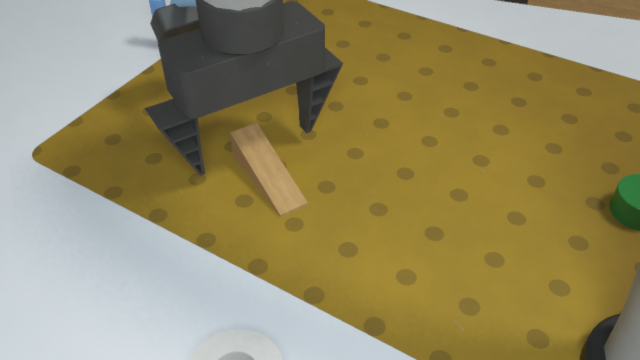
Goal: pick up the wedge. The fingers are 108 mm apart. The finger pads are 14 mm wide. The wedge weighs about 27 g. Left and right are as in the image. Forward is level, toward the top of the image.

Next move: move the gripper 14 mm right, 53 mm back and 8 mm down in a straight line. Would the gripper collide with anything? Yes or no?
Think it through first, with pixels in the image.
Path of the gripper's tip: (254, 149) to (266, 194)
Height above the table: 15 mm to 7 mm
Nothing is in the way.
Answer: No
